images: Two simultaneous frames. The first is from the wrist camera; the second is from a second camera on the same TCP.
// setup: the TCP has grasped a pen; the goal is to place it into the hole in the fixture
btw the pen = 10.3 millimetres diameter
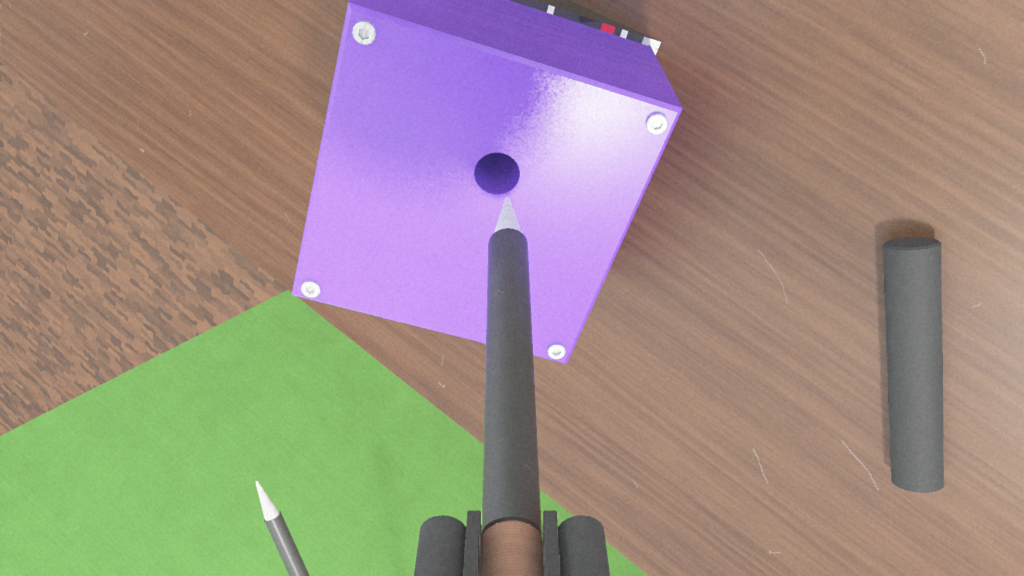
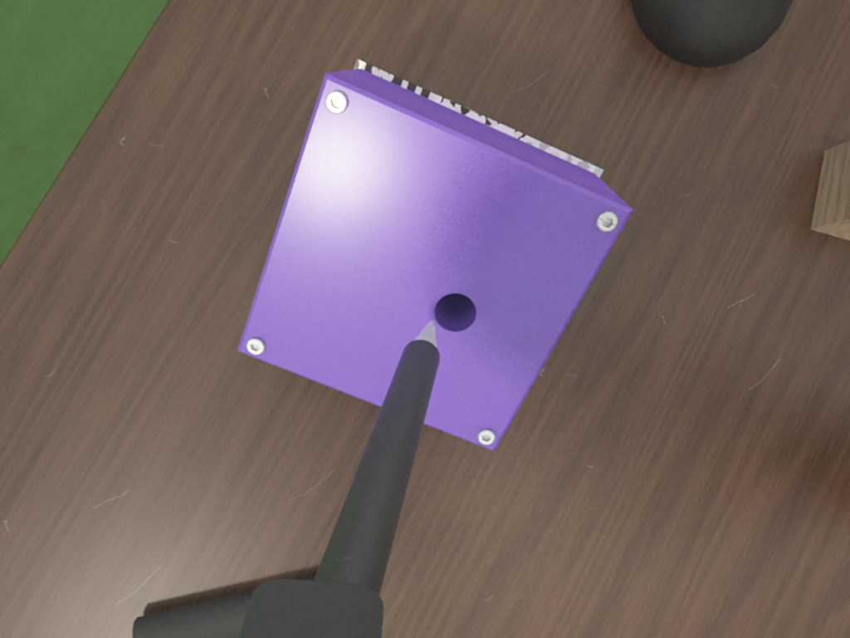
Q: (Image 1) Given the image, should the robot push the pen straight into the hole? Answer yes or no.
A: No. Tilt the pen's back end 4 degrees toward the viewer, pivoting on its leading end. Shift the pen 3.1 mm to the left and 6.5 mm toward the viewer. Then slide it straight in.
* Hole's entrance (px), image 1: (497, 173)
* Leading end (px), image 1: (507, 198)
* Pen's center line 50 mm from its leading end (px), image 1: (508, 310)
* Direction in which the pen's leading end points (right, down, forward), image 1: [-0.01, -0.61, 0.79]
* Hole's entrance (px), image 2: (455, 312)
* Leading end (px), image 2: (432, 321)
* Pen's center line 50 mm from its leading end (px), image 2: (403, 410)
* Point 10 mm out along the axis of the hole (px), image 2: (454, 326)
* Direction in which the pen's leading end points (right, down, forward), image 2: [0.14, -0.40, 0.90]
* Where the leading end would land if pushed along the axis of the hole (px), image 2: (432, 319)
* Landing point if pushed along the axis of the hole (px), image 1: (507, 195)
